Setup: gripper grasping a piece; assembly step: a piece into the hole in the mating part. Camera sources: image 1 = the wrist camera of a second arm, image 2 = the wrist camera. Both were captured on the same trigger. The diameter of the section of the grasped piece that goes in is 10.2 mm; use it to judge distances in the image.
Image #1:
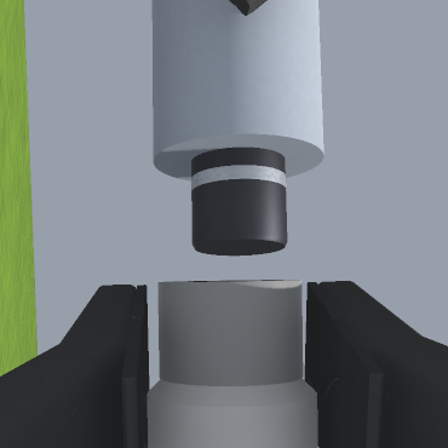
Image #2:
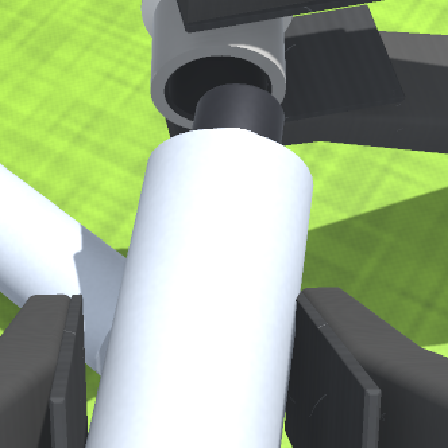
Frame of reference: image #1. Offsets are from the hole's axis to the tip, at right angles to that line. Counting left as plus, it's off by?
-1.2 mm
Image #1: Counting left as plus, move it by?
1.2 mm
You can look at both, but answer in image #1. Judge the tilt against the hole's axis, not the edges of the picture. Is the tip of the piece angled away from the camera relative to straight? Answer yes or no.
no
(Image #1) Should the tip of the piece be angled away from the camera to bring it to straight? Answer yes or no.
yes
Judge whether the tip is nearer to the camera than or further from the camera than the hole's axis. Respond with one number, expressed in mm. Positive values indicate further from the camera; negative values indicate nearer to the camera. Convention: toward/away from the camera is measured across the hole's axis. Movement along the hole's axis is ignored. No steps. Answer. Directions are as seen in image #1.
-2.5
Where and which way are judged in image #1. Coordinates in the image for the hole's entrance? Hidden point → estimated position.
x=229, y=280
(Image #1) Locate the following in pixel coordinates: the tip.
x=239, y=248
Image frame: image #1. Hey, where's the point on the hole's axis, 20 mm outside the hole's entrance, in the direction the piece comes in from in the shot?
x=226, y=100
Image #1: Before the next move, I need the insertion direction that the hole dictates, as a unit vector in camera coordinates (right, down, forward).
[0.02, 1.00, 0.02]
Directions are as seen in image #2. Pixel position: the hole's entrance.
x=217, y=91
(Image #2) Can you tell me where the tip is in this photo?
x=240, y=111
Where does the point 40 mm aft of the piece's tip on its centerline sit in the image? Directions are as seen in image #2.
x=184, y=439
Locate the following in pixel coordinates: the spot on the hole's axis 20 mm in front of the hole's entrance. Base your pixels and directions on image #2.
x=218, y=239
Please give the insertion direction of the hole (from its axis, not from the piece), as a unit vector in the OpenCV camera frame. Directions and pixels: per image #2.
[0.04, -0.91, 0.40]
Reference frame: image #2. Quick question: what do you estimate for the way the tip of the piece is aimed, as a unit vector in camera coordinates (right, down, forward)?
[0.19, -0.90, 0.40]
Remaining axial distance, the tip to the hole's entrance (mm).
3.6 mm
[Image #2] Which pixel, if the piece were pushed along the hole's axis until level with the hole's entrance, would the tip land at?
x=240, y=87
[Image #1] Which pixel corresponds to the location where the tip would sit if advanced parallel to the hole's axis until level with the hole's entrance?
x=240, y=281
